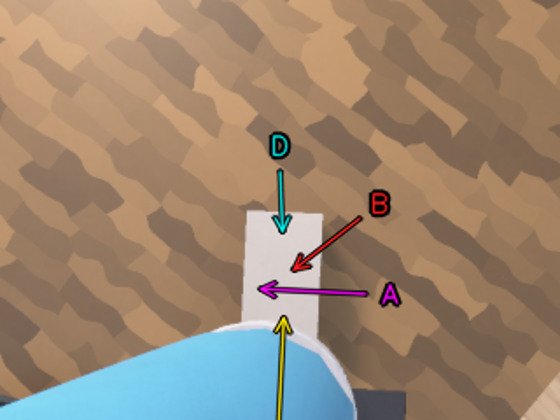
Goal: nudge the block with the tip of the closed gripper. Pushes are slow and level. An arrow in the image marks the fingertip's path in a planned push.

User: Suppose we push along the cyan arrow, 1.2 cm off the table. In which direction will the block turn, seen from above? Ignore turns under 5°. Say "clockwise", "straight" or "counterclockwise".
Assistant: straight
